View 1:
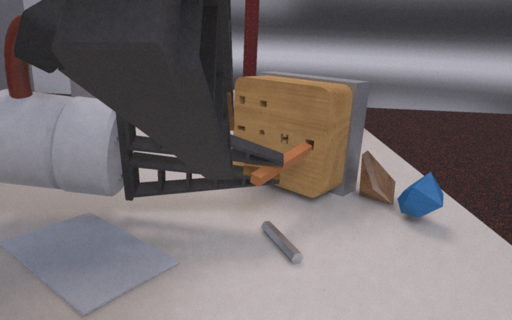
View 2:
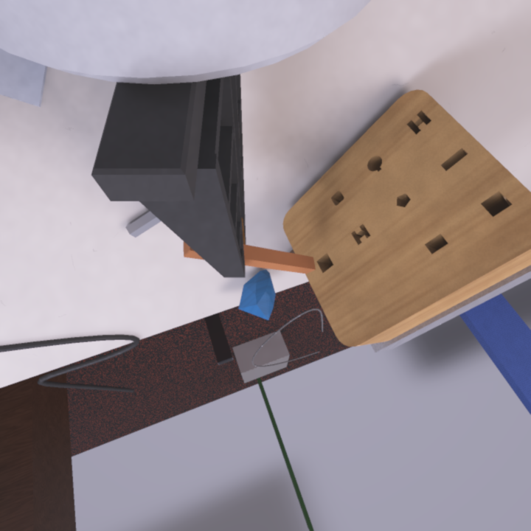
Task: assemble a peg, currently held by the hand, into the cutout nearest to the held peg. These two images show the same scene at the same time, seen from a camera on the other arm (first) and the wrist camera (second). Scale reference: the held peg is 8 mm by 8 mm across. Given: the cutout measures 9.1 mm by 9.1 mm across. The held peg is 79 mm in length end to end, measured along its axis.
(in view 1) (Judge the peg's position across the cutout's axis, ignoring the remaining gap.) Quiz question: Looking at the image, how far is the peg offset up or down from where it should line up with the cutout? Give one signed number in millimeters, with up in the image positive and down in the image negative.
-1.9 mm

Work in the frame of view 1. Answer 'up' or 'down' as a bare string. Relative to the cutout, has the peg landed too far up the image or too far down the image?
down

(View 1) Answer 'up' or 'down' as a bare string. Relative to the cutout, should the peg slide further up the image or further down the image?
up

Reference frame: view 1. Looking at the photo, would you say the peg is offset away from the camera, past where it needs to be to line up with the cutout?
No

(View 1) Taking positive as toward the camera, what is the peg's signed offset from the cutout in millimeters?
+3.9 mm

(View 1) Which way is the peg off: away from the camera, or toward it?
toward

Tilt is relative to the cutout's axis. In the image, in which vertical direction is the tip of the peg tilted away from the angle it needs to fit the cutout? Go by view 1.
Up

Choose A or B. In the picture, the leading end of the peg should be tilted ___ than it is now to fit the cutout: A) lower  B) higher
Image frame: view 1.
A

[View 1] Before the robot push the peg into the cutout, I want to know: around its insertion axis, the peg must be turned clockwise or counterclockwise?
Counterclockwise

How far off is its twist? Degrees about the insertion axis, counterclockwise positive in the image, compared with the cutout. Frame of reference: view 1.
-16

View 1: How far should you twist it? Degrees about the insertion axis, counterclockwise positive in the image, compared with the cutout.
+16

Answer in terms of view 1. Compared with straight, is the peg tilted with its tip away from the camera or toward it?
It's tilted with its tip away from the camera.
